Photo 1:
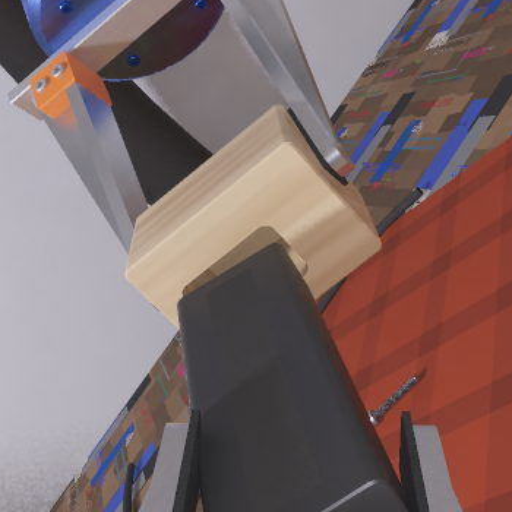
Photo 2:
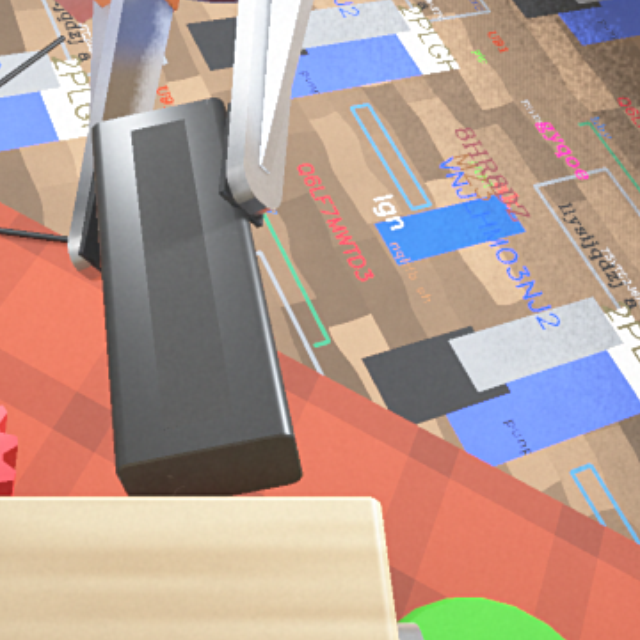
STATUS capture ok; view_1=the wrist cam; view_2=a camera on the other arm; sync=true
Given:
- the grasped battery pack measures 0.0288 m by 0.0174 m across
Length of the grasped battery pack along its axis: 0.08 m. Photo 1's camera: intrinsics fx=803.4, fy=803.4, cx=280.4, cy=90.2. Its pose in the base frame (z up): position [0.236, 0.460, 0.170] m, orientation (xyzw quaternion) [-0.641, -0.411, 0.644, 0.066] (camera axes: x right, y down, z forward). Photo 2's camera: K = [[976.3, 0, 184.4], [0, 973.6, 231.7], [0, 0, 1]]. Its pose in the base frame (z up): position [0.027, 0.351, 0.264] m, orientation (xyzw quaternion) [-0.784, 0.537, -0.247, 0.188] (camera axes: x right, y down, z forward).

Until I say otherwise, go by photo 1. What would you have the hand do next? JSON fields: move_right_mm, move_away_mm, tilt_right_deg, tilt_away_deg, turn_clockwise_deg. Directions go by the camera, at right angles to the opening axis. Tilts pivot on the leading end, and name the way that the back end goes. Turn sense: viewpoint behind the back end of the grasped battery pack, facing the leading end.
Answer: {"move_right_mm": 0.6, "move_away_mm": 2.4, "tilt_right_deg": -6, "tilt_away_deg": 2, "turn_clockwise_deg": -11}

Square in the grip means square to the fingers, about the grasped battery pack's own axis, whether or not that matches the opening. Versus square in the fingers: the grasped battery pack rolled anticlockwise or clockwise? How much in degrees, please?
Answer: 29° anticlockwise
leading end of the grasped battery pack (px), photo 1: [243, 298]
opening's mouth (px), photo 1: [245, 281]
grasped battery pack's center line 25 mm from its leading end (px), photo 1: [261, 356]
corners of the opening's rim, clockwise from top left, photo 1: [177, 292], [266, 221], [312, 269], [224, 338]
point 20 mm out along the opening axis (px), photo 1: [248, 325]
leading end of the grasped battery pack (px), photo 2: [211, 476]
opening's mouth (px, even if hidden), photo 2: [219, 555]
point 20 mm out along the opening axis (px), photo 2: [216, 438]
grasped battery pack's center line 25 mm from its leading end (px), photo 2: [193, 348]
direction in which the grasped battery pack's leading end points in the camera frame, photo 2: [0.11, 0.74, -0.66]
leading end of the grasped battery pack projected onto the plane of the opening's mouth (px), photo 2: [213, 549]
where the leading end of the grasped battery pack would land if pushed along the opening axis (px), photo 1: [242, 272]

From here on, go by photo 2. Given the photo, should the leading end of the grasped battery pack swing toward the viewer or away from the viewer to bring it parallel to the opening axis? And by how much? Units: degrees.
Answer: 2° away

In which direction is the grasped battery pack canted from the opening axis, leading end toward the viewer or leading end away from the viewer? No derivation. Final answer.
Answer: toward
